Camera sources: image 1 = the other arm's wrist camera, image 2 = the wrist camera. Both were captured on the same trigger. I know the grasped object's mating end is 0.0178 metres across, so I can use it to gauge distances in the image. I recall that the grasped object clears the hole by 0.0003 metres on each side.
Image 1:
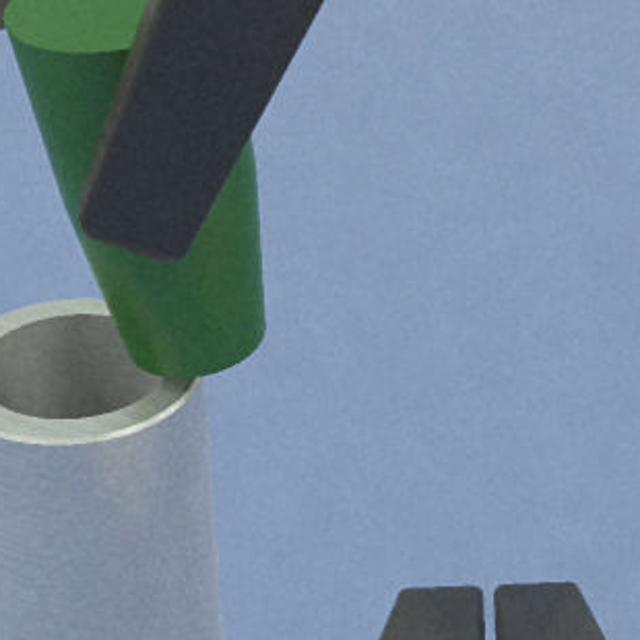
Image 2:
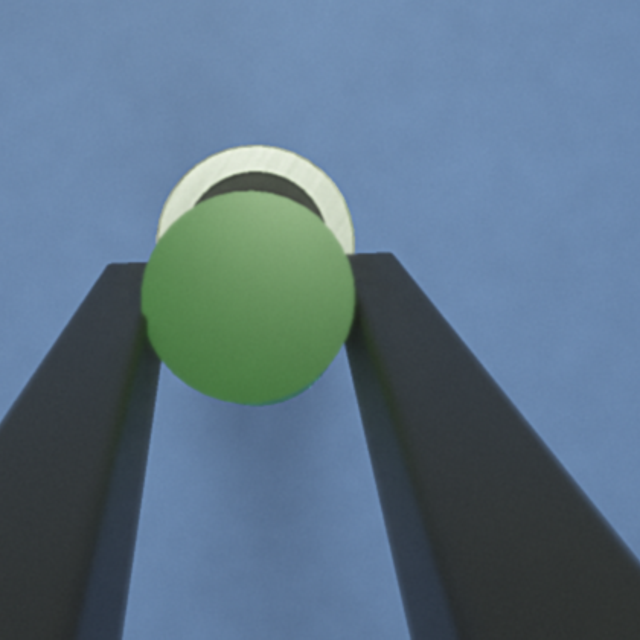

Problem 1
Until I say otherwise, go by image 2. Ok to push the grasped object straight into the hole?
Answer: No. Swing the grasped object's rear end 3° right and 7° down in the image, pivoting on its tip. Move the grasped object 1 mm left and 12 mm up in the image. Then push it straight in.
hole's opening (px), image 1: [73, 364]
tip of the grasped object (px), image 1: [196, 334]
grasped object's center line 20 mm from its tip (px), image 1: [154, 157]
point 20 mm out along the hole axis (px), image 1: [49, 181]
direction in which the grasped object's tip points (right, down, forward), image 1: [0.06, 0.73, 0.68]
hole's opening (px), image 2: [255, 242]
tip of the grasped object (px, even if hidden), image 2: [263, 338]
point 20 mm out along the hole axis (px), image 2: [256, 227]
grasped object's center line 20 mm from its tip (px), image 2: [255, 317]
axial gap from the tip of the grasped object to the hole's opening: 3 mm
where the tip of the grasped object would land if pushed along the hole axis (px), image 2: [263, 338]
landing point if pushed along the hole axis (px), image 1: [197, 355]
